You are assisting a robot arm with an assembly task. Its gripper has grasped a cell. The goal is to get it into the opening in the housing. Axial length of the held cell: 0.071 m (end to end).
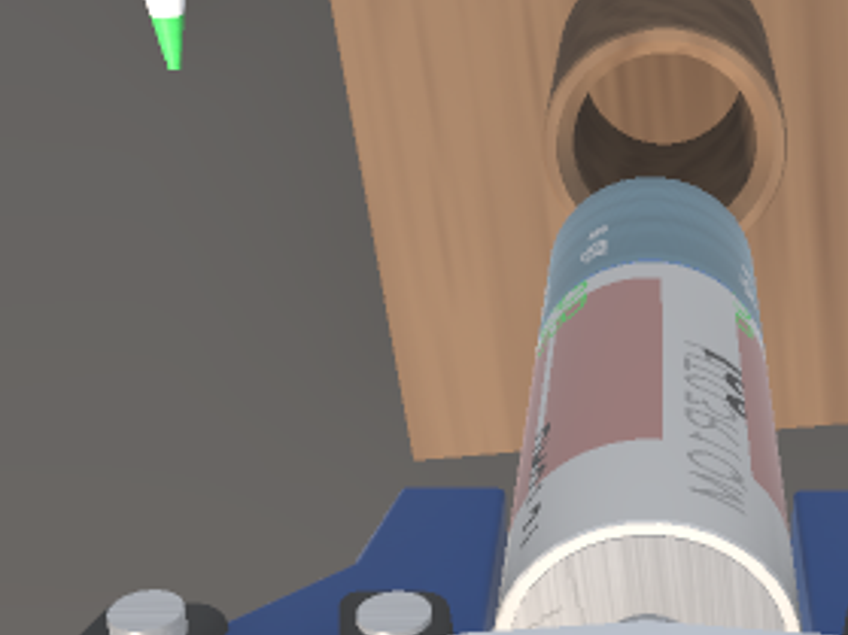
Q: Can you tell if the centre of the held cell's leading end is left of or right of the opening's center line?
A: Left

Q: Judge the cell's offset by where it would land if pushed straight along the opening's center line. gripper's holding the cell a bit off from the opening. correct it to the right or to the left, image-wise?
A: to the right

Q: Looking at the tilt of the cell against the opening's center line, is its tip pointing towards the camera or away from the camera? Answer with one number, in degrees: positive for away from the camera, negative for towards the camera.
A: 0

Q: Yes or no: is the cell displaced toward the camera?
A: No

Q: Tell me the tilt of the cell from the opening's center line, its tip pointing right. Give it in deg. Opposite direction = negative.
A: 0
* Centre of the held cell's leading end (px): (651, 273)
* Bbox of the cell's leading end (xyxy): [549, 176, 752, 365]
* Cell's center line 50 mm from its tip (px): (649, 511)
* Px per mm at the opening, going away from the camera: 7.9
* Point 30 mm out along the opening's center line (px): (666, 234)
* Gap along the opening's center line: 37.8 mm
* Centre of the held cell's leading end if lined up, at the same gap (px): (666, 260)
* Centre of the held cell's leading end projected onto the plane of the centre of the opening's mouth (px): (652, 159)
